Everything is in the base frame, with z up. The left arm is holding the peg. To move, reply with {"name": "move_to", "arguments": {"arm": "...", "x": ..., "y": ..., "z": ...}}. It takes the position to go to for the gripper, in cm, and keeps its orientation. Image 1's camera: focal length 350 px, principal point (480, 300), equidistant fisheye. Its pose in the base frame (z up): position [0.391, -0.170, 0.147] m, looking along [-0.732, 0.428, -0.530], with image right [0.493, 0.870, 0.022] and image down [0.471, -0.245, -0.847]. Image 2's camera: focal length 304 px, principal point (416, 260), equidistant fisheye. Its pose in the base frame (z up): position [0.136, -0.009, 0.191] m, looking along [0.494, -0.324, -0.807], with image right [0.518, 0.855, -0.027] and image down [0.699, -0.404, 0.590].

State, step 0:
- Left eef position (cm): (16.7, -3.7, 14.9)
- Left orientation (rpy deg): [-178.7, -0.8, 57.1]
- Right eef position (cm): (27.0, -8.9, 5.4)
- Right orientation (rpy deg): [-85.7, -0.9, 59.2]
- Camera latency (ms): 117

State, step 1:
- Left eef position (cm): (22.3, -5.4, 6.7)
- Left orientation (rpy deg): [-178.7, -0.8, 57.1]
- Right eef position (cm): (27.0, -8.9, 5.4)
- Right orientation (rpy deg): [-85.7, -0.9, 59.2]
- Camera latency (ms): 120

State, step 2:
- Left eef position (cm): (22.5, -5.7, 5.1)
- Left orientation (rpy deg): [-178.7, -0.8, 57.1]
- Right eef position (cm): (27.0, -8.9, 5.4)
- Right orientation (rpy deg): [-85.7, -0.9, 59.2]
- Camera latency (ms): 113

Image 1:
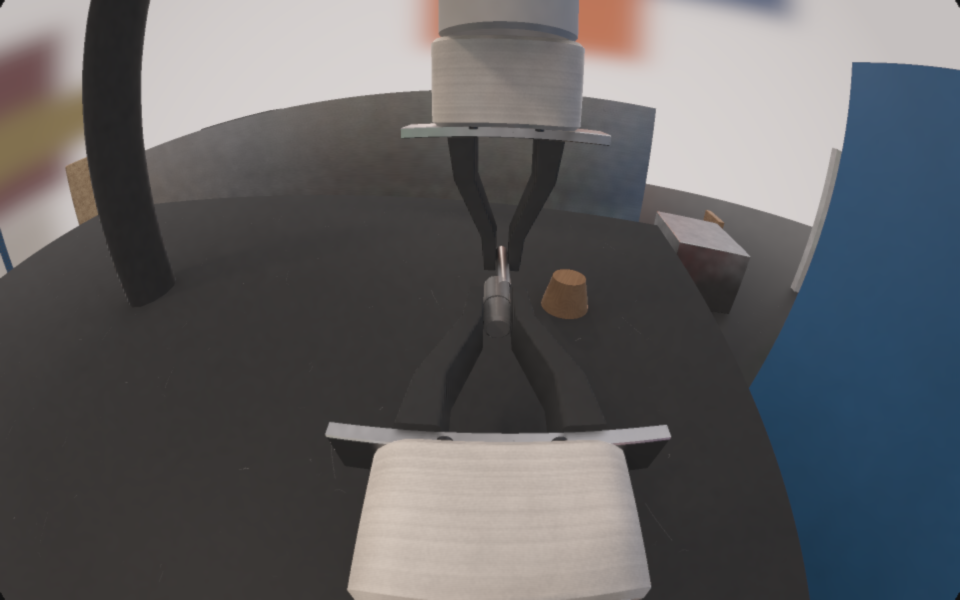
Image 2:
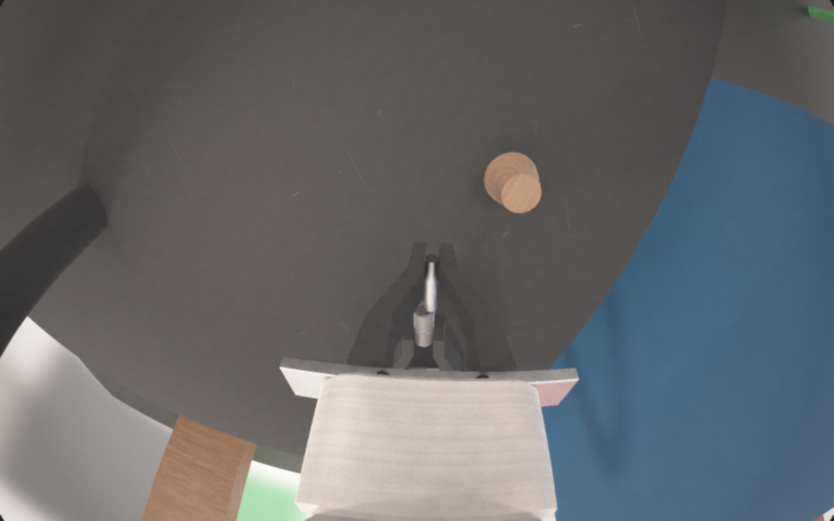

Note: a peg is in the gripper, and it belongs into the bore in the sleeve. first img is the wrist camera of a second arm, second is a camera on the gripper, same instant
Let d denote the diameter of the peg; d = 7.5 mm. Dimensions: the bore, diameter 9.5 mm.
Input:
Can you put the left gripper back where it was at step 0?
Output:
{"name": "move_to", "arguments": {"arm": "left", "x": 16.7, "y": -3.7, "z": 14.9}}

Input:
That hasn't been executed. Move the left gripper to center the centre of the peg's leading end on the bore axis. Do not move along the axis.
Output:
{"name": "move_to", "arguments": {"arm": "left", "x": 22.3, "y": -6.1, "z": 5.2}}

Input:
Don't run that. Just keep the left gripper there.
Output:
{"name": "move_to", "arguments": {"arm": "left", "x": 22.5, "y": -5.7, "z": 5.1}}
